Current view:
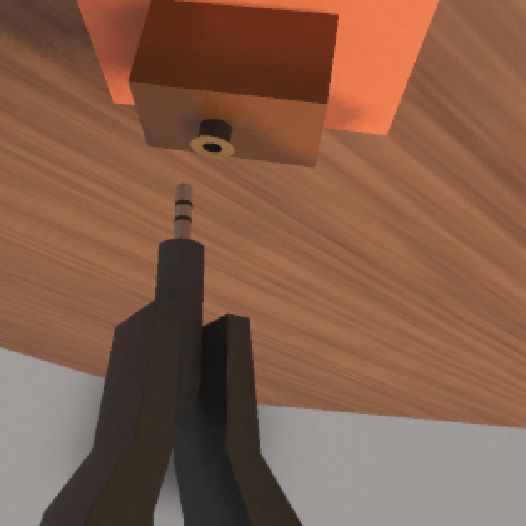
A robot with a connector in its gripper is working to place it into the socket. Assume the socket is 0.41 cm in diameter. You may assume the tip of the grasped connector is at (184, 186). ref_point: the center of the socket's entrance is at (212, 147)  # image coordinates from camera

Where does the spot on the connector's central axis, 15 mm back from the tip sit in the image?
(181, 252)

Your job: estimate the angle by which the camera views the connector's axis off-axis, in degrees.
60 degrees

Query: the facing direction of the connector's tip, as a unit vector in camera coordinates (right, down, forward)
[0.05, -0.88, 0.48]

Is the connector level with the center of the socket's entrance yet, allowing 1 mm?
no

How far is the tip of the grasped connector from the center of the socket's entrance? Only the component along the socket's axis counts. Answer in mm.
6 mm

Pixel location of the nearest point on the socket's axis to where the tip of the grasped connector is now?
(207, 173)

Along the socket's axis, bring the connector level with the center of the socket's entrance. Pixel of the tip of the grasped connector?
(190, 161)

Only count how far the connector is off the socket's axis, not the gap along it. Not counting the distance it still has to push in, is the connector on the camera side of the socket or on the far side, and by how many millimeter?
On the far side, 8 mm.

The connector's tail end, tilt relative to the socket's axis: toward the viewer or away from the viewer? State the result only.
toward

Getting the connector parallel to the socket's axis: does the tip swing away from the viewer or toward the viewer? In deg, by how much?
toward, 6 degrees

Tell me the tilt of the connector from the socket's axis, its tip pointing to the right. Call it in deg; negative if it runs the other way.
-8

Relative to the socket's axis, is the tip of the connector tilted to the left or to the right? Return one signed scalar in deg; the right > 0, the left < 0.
-8

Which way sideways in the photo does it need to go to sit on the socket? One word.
right

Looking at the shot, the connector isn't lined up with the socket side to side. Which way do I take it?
Right

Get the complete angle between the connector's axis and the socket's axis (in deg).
10 degrees
